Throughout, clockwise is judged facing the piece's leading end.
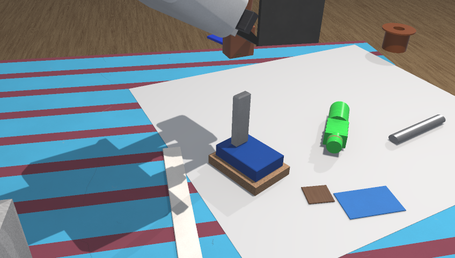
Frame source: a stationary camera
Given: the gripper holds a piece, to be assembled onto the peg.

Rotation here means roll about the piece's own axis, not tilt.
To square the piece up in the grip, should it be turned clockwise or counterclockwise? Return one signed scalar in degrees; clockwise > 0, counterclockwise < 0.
18
